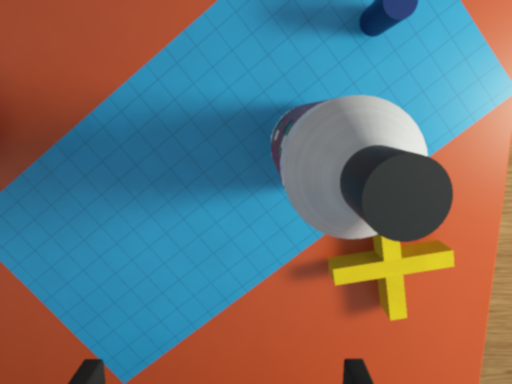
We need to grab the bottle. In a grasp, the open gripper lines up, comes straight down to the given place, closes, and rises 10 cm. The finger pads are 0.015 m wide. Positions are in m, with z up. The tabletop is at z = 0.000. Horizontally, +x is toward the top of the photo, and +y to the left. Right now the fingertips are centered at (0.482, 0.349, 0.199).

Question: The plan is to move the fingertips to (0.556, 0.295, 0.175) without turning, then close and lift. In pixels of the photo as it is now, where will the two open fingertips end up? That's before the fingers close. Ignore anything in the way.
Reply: (263, 155) and (484, 155)

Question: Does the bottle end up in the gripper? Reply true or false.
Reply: true

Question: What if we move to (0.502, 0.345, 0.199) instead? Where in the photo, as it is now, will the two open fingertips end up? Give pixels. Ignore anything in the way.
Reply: (113, 327) and (358, 327)

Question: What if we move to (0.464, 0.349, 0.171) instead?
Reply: (136, 372) and (324, 372)

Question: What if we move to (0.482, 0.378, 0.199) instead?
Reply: (21, 382) and (257, 381)
